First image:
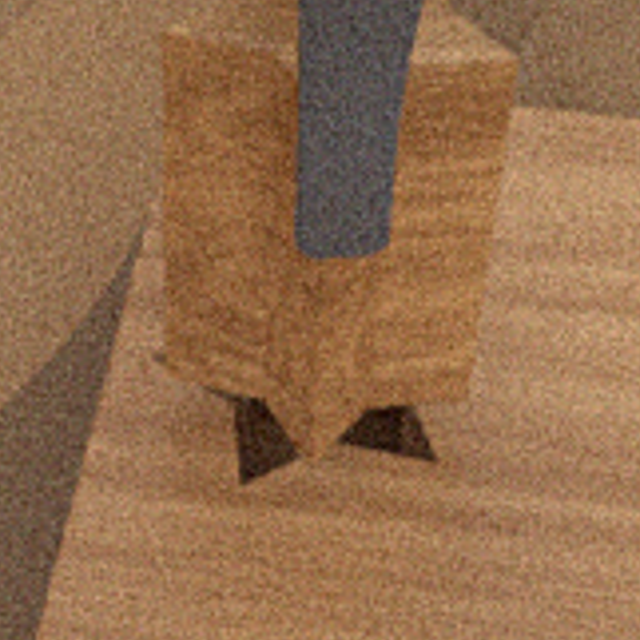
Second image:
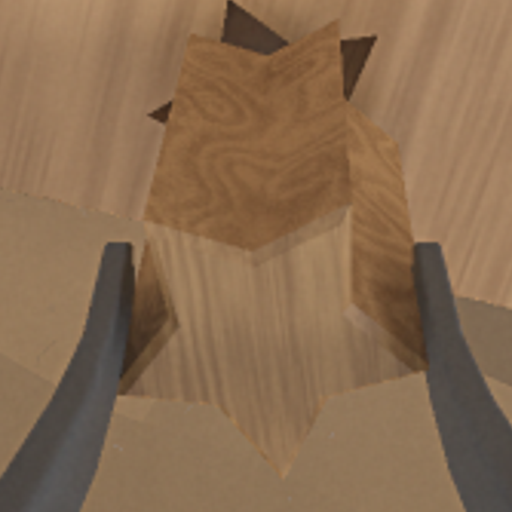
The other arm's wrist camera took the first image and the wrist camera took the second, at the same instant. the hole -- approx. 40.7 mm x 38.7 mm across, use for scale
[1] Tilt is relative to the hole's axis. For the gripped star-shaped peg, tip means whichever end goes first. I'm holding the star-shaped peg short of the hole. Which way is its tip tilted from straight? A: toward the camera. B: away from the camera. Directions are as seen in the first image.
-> A

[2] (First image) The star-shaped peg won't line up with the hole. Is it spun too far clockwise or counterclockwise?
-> It's spun 22° too far counterclockwise.
